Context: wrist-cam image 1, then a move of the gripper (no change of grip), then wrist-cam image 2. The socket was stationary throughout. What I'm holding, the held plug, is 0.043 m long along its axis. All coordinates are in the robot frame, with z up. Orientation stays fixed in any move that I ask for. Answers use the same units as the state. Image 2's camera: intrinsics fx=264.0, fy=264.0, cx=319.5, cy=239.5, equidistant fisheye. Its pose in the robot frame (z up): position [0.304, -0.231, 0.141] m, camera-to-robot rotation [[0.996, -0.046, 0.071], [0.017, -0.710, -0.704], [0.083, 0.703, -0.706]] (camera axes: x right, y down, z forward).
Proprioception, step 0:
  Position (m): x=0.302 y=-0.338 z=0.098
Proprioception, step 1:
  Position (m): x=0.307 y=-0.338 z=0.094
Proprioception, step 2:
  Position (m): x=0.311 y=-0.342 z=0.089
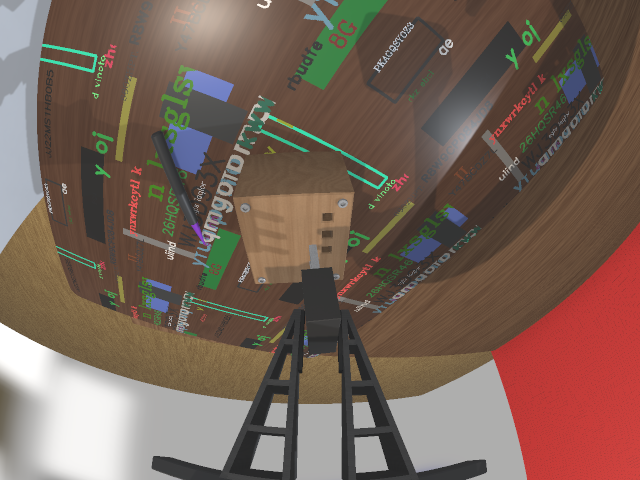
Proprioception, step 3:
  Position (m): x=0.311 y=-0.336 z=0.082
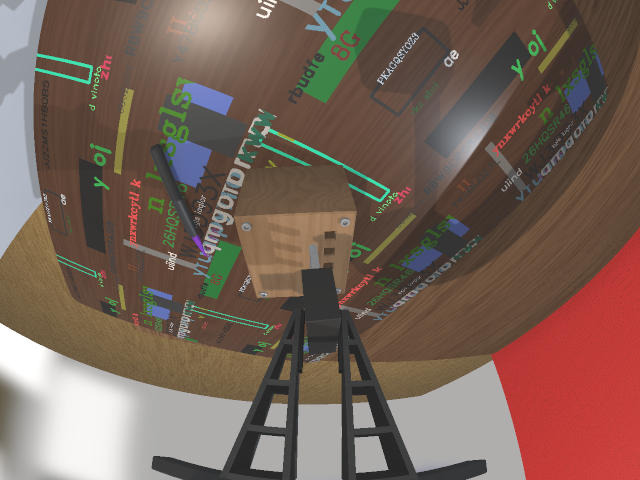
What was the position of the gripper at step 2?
x=0.311 y=-0.342 z=0.089

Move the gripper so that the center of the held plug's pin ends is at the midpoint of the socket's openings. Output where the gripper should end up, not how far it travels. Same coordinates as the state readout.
x=0.320 y=-0.336 z=0.075

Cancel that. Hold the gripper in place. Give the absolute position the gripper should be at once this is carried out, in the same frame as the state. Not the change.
x=0.311 y=-0.336 z=0.082
